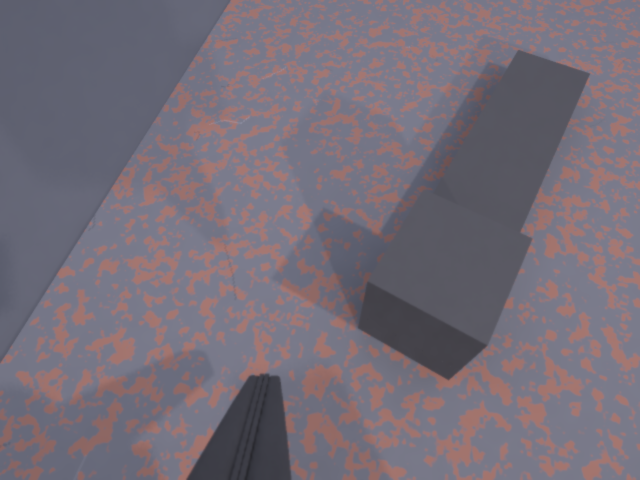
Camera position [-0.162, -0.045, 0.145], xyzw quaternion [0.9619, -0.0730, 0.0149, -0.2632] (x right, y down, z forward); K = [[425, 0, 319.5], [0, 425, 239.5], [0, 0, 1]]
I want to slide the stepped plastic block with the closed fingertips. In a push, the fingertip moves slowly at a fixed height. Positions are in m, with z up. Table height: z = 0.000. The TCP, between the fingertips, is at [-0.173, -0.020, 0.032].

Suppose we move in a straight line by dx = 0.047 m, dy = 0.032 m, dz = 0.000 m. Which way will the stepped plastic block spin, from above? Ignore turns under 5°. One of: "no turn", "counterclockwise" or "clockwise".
no turn

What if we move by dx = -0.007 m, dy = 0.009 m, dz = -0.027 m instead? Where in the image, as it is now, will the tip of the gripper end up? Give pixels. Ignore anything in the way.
[252, 378]

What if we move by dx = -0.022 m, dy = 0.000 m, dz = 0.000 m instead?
[178, 399]

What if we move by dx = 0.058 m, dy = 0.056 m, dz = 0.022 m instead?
[439, 137]

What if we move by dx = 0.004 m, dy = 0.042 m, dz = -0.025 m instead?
[276, 279]
